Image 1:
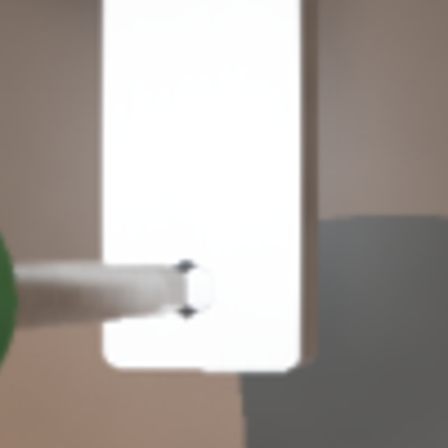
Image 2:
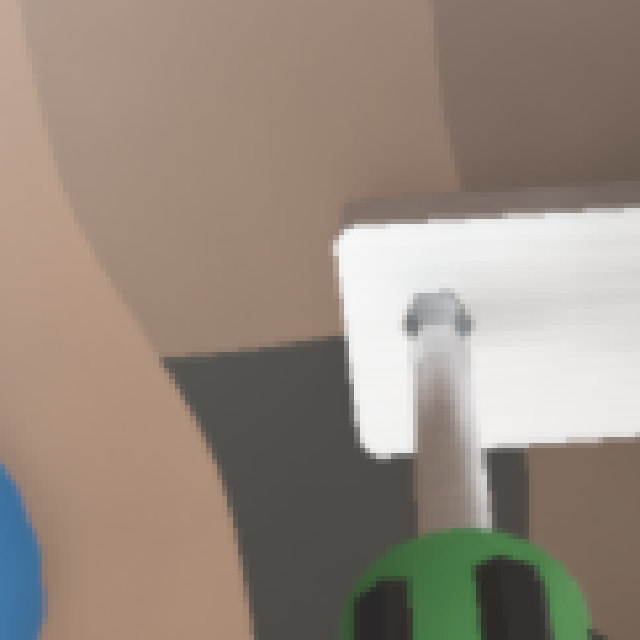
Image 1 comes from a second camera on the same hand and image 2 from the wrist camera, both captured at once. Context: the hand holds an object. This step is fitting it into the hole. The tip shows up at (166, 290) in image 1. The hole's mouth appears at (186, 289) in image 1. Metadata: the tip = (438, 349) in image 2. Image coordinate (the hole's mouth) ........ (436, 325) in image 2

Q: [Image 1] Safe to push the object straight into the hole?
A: Yes. It's lined up and straight, so slide it straight in.
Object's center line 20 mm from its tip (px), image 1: (110, 292)
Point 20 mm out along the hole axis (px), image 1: (134, 291)
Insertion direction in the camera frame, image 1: [0.29, 0.00, 0.96]
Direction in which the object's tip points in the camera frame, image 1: [0.29, 0.00, 0.96]
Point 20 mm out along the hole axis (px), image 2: (442, 389)
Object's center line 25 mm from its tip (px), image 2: (446, 435)
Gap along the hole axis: 8.0 mm
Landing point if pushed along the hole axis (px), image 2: (436, 325)
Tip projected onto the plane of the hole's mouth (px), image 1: (186, 289)
